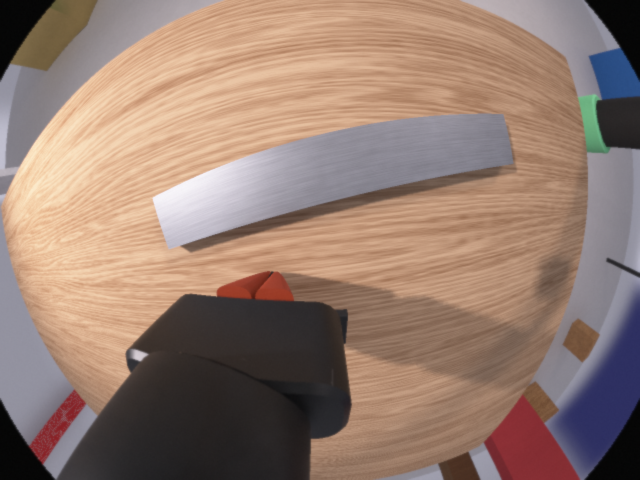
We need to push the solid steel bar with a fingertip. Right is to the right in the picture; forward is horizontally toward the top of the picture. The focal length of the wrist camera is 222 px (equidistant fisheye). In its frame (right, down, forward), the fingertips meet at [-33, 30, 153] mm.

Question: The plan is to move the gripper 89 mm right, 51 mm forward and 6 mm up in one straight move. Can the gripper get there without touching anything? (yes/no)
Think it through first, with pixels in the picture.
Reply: Path of the gripper's tip: [273, 282] to [408, 211]
Height above the table: 7 mm to 12 mm
Nothing is in the way.
Answer: yes
